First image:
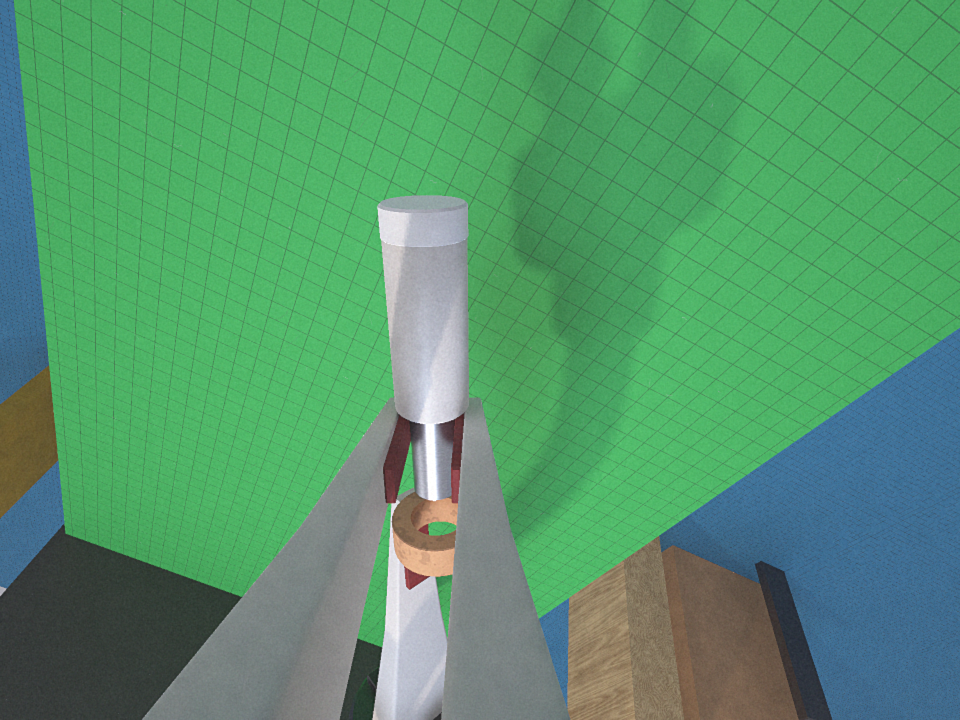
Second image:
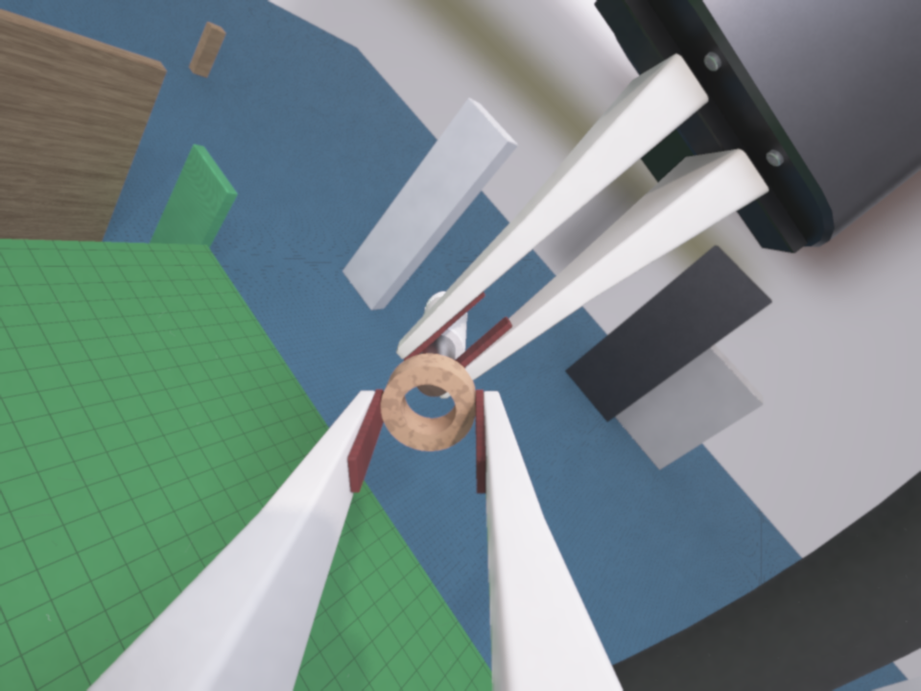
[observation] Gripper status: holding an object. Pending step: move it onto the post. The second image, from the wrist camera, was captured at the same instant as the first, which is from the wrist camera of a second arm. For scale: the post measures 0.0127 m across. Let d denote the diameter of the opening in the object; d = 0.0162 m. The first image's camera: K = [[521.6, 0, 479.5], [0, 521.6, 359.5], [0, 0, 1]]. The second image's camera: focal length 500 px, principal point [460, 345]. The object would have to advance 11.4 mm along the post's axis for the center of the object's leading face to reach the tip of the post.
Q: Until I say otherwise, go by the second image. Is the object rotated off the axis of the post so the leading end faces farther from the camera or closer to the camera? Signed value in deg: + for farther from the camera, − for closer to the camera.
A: 0
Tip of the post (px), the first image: [436, 485]
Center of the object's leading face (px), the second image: [431, 394]
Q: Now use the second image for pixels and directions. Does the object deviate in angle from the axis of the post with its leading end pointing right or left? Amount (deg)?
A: 0 deg
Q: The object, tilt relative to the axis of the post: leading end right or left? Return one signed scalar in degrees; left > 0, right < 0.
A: 0
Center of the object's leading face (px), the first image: [437, 515]
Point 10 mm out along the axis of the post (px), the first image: [437, 511]
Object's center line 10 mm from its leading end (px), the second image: [428, 410]
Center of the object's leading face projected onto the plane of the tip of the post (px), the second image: [433, 379]
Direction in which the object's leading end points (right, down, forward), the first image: [0.00, -0.90, -0.44]
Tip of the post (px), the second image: [433, 379]
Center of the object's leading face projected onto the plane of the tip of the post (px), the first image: [436, 485]
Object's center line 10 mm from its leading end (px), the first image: [439, 540]
